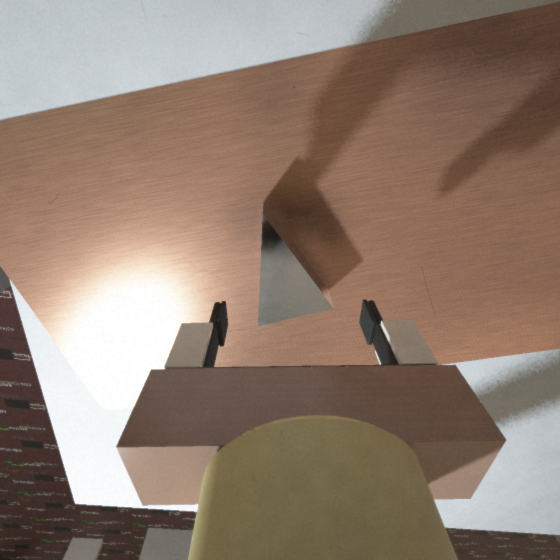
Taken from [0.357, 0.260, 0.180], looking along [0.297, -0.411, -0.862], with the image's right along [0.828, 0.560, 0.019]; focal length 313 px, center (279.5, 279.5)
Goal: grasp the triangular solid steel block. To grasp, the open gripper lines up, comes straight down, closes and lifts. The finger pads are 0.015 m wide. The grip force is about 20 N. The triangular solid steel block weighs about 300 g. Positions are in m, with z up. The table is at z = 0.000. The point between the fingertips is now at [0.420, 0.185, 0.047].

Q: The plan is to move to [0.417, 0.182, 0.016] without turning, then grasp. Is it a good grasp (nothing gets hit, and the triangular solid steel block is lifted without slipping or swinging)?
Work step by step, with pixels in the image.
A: Open fingertips: [227, 282] and [341, 281]
Their height above the table: 0.016 m
Way in: clear.
The fingers overlap it by 0.006 m from their tips.
Width at the pads: 0.038 m
Once gripped, the pads press on it about 20° from head-on.
Weight: about 300 g
Center of mass: [285, 278], 0.002 m horizontally from the middle of where it's gripped
The pads can hold that.
Answer: Yes.

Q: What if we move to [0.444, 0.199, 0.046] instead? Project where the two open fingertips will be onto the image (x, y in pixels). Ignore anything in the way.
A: [280, 312] and [411, 311]
